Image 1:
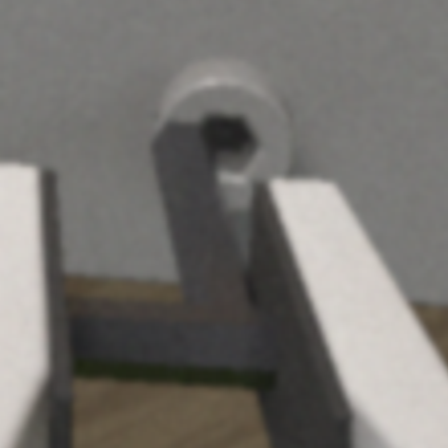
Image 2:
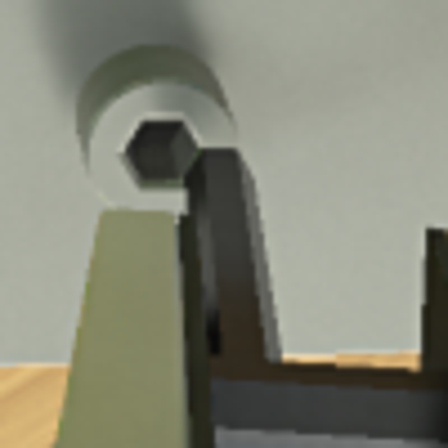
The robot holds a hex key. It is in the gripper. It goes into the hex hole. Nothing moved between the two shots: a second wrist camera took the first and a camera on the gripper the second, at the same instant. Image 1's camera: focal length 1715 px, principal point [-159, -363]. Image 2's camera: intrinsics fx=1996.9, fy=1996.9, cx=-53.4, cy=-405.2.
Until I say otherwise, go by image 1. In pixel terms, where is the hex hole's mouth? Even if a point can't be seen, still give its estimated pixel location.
[225, 147]
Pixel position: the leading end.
[179, 144]
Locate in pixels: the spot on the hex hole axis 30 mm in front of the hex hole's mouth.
[228, 284]
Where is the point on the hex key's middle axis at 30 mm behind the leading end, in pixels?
[223, 310]
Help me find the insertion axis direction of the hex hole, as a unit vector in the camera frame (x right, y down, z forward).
[0.21, -0.05, 0.98]
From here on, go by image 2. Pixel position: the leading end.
[219, 175]
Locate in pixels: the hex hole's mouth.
[162, 152]
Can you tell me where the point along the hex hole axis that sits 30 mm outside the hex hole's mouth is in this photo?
[227, 361]
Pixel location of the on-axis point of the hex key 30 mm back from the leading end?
[240, 365]
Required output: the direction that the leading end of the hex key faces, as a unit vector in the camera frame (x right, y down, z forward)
[0.09, -0.12, 0.99]
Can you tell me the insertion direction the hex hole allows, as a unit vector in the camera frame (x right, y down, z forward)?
[-0.04, -0.18, 0.98]
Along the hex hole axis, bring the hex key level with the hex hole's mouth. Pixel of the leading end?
[213, 160]
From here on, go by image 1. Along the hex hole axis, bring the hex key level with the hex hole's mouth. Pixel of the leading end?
[180, 135]
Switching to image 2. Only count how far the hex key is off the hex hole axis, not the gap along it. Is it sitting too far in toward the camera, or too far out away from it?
Too far out away from it
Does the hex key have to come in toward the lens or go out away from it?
in
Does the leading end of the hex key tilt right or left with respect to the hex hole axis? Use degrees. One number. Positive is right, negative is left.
6
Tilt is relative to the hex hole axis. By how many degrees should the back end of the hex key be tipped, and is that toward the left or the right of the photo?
6°, toward the right.
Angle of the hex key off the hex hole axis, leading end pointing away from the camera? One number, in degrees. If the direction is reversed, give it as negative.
6
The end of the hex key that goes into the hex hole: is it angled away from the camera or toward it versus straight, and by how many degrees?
Away from the camera, 6°
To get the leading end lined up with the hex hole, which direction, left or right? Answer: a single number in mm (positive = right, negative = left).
-4
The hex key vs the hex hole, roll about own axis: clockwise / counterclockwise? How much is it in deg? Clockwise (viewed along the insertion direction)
clockwise, 2°
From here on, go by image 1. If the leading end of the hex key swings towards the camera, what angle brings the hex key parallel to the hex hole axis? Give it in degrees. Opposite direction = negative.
-4
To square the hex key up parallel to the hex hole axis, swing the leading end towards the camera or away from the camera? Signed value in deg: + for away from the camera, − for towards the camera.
4
